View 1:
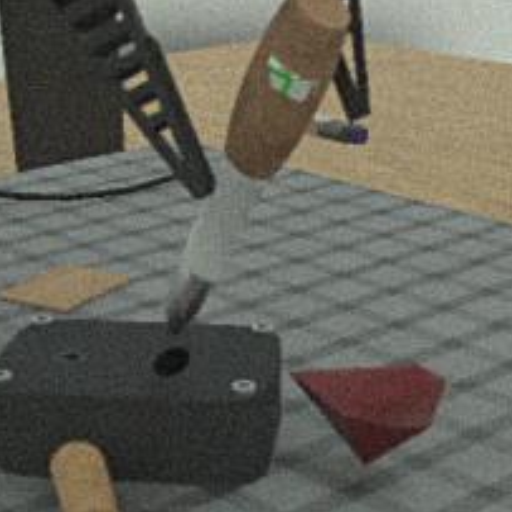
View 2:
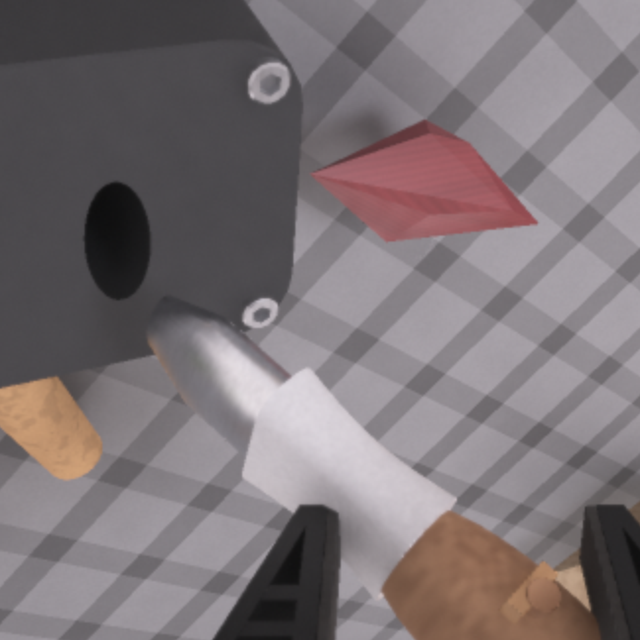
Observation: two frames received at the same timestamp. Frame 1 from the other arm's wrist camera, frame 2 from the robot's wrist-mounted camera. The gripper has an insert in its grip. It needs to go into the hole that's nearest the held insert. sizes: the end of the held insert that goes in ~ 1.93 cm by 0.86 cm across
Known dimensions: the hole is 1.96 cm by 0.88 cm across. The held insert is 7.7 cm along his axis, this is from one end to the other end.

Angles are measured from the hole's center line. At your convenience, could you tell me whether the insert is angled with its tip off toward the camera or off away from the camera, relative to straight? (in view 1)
Away
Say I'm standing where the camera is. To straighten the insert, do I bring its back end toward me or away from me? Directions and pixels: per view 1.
Away
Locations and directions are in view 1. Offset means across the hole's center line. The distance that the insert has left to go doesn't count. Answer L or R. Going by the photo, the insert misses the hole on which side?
R
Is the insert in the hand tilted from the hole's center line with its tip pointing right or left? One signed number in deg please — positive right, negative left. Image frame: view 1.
-22.9
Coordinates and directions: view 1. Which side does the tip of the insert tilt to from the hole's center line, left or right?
left
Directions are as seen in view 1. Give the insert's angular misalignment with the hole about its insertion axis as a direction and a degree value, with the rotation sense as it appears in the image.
anticlockwise 2.4 deg
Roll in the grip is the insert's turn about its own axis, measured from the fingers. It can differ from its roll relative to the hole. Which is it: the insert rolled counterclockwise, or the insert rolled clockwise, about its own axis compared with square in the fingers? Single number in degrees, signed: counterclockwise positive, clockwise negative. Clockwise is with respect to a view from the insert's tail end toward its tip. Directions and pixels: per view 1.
-19.6
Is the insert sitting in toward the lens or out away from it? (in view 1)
in
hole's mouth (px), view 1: (171, 361)
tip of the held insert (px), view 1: (174, 321)
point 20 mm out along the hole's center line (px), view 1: (167, 279)
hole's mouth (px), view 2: (118, 243)
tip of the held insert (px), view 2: (161, 321)
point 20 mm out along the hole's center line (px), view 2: (163, 342)
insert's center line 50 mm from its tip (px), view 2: (447, 581)
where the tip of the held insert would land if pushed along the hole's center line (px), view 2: (135, 266)
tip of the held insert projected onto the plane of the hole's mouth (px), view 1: (176, 368)
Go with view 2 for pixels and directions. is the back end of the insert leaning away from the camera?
yes
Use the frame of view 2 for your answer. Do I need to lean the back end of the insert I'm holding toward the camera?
Yes.
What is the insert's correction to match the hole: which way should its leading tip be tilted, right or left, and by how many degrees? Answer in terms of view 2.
Right, 21.2 degrees
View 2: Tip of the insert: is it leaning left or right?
Left.
